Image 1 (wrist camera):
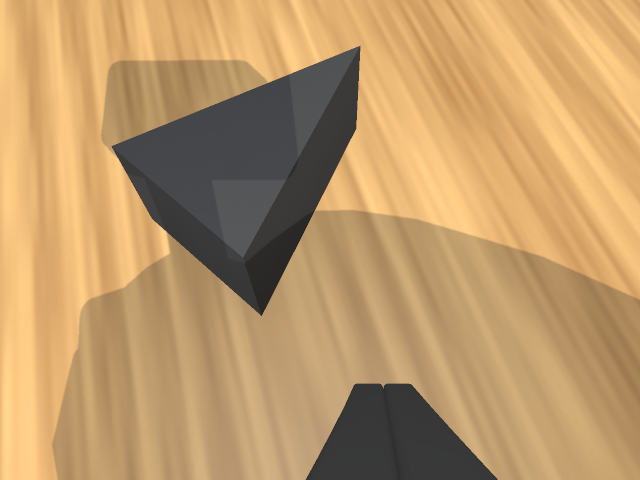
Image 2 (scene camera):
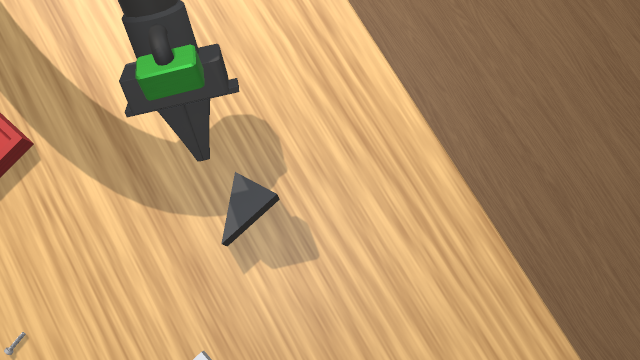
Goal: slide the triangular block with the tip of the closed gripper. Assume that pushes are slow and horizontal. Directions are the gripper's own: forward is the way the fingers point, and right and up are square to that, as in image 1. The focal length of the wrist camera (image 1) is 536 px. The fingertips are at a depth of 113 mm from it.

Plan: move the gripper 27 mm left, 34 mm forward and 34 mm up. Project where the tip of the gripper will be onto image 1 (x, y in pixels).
[267, 211]

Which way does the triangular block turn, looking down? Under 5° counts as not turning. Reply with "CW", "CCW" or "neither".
CW

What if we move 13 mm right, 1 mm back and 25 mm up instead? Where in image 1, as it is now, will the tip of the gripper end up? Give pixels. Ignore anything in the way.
[452, 296]

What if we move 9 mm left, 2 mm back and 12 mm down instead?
[340, 460]
